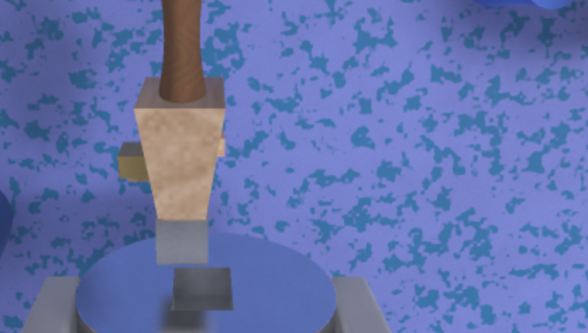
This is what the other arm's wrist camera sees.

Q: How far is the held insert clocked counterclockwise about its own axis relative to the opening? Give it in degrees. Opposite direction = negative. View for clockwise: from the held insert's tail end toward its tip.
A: -1
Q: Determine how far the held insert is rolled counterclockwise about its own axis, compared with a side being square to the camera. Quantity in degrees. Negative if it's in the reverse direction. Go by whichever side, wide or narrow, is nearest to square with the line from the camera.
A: -2
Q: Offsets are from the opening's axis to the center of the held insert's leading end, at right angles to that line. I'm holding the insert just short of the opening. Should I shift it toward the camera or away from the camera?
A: I should shift it toward the camera.
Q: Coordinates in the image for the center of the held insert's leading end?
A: [183, 247]
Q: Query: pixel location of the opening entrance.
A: [202, 287]
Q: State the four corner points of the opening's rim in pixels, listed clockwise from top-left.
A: [174, 267], [229, 267], [233, 310], [171, 310]
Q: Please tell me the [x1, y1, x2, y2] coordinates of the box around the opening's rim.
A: [171, 267, 233, 310]
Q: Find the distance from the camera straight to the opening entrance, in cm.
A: 17.8 cm
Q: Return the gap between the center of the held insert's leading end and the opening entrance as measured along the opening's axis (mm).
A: 9.3
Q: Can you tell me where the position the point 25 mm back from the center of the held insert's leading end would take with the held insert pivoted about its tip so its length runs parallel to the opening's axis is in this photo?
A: [182, 150]
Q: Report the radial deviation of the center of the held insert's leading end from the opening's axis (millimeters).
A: 5.4
